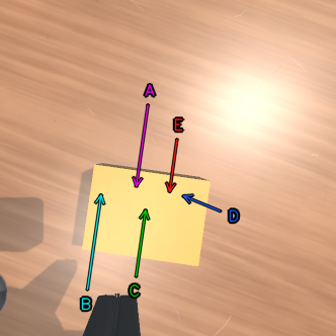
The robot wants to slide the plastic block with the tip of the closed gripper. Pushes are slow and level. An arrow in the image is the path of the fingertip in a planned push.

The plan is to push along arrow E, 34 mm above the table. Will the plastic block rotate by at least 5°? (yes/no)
yes
